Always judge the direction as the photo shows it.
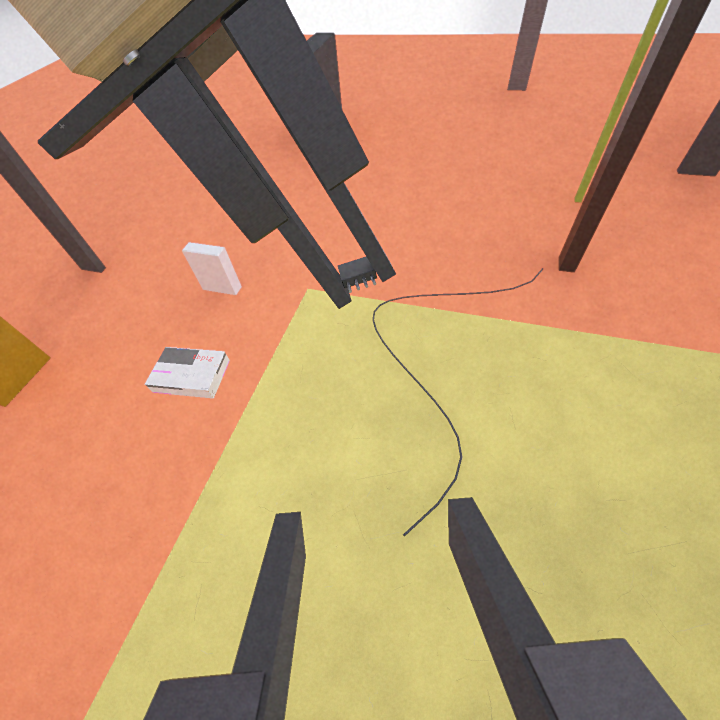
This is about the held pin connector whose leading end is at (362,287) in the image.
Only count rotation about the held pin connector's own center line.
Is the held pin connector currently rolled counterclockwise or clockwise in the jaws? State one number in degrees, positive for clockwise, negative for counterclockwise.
16
